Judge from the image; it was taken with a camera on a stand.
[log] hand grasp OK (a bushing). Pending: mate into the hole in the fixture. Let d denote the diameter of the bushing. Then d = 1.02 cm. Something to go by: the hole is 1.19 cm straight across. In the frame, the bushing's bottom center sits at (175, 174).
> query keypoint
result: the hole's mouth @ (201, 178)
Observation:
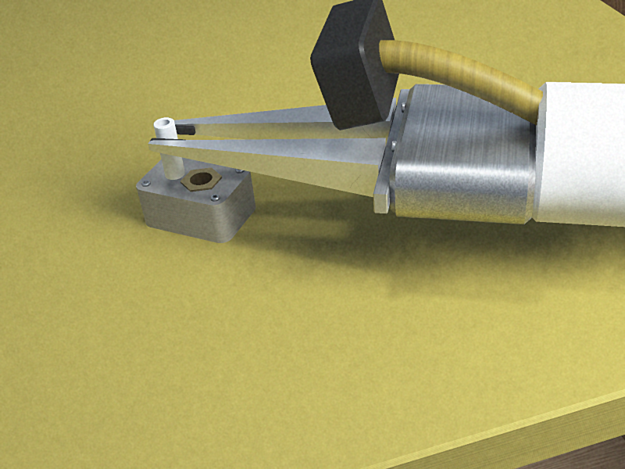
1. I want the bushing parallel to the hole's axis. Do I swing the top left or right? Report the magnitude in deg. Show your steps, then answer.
Bottom at (175, 174)
30 mm back along its center line: (163, 123)
If it were straight, that would be at (163, 123)
The difference has a component of 0.0 px right
At about 2.08 px/mm, that's 0.0 / 2.08 = 0.0 mm
Its top leans asin(0.0 / 30) = 0° that way
Final answer: 0°
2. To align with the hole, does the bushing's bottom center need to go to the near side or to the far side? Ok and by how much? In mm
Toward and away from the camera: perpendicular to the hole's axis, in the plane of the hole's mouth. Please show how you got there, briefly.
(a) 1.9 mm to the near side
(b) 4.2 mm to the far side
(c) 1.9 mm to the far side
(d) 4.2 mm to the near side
Bottom at (175, 174), hole at (201, 178)
Gap along the axis ≈ 8.4 mm
Pushed straight in, it lands at (178, 187)
Its miss has a component of 4.4 px to the near side
Scale that way ≈ 1.06 px/mm
Offset = 4.4 / 1.06 = 4.2 mm
Final answer: b
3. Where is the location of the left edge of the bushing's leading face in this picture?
(165, 176)
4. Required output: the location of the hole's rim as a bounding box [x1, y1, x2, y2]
[189, 172, 212, 185]
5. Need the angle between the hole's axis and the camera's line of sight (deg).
57
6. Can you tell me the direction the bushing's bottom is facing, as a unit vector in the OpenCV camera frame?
[0.08, 0.78, 0.62]
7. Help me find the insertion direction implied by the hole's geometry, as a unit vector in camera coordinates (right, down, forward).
[0.08, 0.78, 0.62]
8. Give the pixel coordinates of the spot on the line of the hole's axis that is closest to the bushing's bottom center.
(198, 165)
